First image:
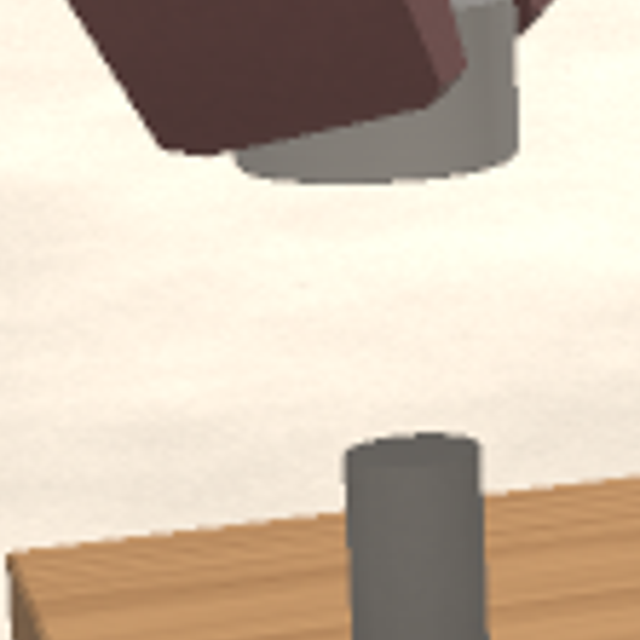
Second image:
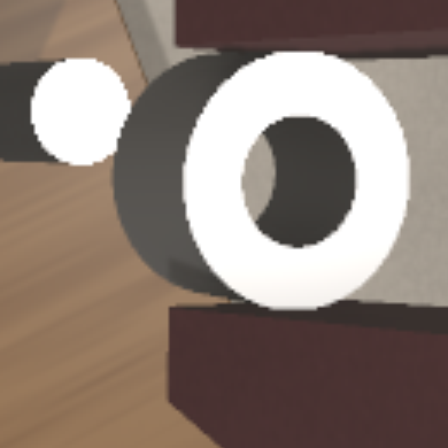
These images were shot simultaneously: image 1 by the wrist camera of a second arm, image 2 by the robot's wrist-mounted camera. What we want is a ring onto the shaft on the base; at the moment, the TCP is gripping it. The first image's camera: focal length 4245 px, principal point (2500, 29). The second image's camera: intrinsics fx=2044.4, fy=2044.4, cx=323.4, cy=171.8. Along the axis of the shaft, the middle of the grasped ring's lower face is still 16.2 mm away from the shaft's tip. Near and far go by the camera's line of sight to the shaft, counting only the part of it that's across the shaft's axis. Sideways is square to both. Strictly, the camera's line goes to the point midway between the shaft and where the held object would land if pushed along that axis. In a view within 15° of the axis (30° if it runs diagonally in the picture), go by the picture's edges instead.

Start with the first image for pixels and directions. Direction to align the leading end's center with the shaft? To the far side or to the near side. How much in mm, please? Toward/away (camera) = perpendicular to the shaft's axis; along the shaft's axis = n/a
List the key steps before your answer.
The first image: leading end at (378, 160), shaft at (412, 450)
The second image: leading end at (220, 173), shaft at (81, 111)
Let g be the gap along the axis, d the offset away from the first image's camera, and s the offset to the right in the first image
s ≈ -1.1 mm
In the first image it looks 16.7 mm out along the axis: 0.96 g + 0.27 d = 16.7
In the second image it looks 3.9 mm across the axis (down is positive): 0.98 d + 0.22 s = 3.9
Solving: g = 16.2 mm, d = 4.2 mm
Final answer: 4.2 mm to the near side
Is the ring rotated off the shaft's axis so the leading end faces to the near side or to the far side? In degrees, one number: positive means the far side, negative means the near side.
-1
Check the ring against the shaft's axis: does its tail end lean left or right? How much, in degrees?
0°
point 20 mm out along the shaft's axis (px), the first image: (397, 109)
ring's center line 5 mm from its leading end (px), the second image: (260, 177)
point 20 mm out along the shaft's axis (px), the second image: (220, 109)
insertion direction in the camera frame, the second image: [-0.51, -0.02, 0.86]
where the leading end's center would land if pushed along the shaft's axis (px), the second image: (109, 169)
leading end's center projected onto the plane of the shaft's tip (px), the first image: (391, 432)
